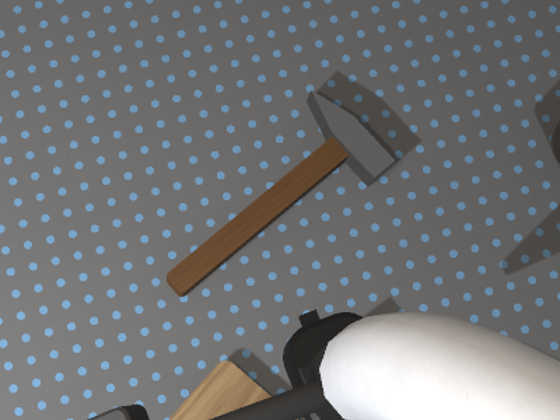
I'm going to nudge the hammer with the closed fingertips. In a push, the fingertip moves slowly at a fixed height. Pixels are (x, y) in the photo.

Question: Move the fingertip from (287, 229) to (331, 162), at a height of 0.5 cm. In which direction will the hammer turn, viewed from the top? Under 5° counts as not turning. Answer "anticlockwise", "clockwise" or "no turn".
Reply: clockwise
